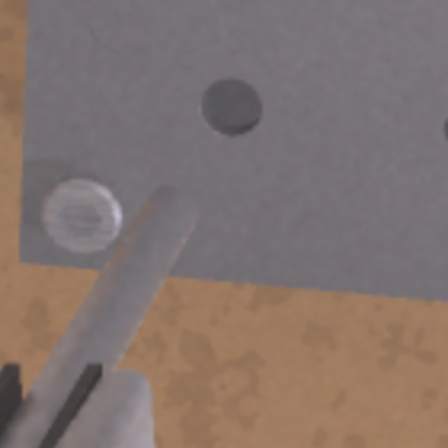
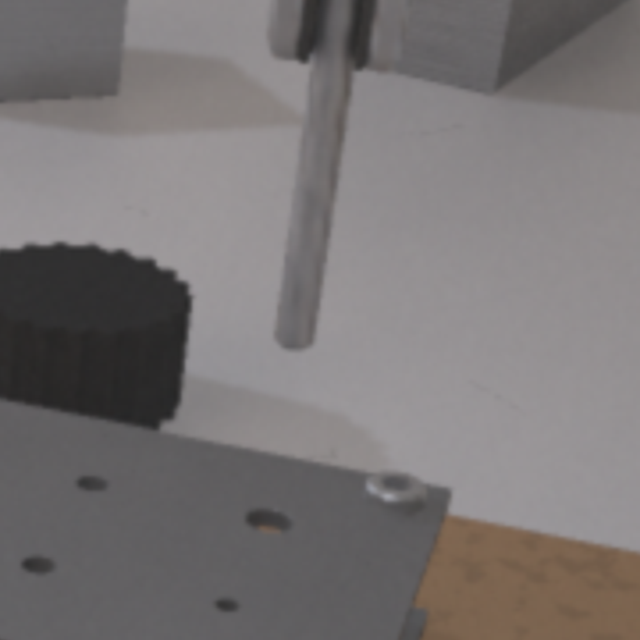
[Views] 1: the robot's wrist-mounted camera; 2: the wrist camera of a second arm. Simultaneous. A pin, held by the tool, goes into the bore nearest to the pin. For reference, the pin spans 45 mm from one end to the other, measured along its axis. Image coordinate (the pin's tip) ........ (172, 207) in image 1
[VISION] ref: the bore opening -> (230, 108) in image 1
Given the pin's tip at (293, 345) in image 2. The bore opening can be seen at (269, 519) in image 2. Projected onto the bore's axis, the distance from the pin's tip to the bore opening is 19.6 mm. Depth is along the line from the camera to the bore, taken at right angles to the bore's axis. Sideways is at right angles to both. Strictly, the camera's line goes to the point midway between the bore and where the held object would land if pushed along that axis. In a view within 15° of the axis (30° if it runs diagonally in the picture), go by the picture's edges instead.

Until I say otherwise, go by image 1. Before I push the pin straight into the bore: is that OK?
Yes. It's lined up and straight, so slide it straight in.
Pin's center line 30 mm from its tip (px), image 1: (48, 423)
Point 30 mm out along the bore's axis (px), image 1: (131, 276)
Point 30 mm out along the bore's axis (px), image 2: (310, 243)
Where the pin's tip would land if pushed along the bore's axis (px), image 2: (267, 520)
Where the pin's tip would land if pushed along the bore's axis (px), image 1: (232, 104)
